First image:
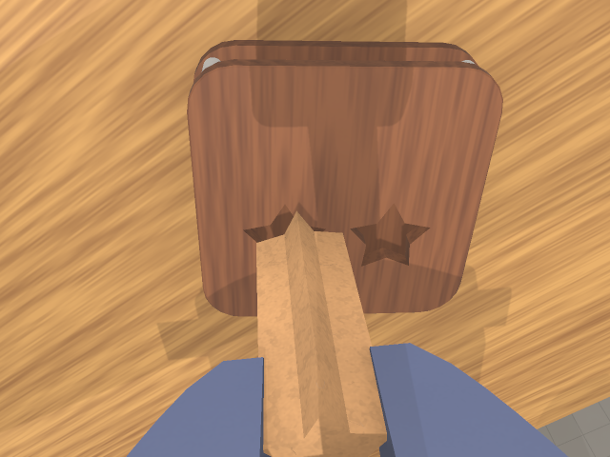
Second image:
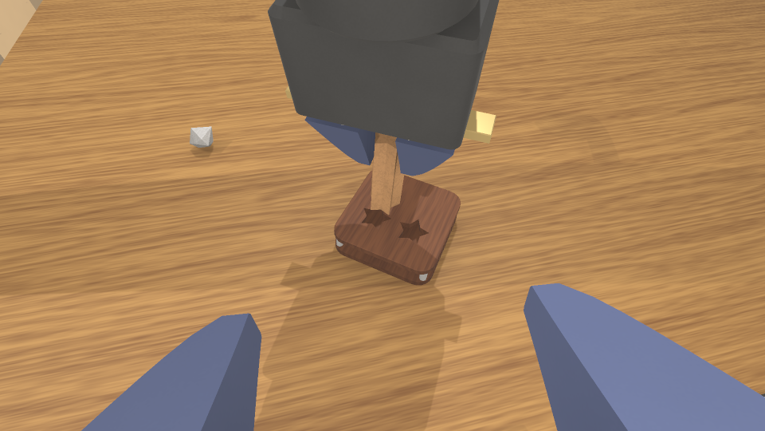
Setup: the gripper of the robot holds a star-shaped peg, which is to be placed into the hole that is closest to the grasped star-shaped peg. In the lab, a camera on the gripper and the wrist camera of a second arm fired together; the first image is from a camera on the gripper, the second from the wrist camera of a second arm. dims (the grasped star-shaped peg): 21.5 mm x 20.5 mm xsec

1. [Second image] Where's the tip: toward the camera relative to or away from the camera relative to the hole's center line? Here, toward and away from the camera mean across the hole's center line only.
Away

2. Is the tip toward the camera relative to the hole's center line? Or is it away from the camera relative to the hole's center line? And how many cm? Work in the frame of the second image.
0.37 cm away

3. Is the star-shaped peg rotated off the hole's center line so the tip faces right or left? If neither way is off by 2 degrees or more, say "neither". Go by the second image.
neither

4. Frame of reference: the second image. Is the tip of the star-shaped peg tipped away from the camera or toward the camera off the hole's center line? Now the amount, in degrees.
2 degrees toward

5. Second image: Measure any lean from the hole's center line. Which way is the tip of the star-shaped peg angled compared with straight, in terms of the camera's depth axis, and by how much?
Toward the camera, 2°

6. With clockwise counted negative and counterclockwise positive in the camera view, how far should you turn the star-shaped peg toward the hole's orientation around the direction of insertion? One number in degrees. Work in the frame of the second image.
-6°

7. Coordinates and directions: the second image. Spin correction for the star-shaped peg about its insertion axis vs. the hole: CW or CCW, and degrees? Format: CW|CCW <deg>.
CW 6
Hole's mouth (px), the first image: [284, 240]
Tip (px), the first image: [300, 249]
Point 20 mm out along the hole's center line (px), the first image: [287, 288]
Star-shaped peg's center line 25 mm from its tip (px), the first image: [309, 315]
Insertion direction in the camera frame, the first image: [-0.07, -0.56, 0.82]
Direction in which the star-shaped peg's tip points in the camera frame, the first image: [-0.08, -0.53, 0.84]
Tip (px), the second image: [383, 203]
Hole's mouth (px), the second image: [375, 216]
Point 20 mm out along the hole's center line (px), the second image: [376, 199]
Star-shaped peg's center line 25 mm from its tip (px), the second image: [386, 178]
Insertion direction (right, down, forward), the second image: [-0.04, 0.61, 0.79]
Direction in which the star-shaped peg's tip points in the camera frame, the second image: [-0.06, 0.63, 0.77]
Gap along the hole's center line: 1.15 cm
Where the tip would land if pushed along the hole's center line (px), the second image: [383, 213]
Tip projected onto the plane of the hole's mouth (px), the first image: [298, 224]
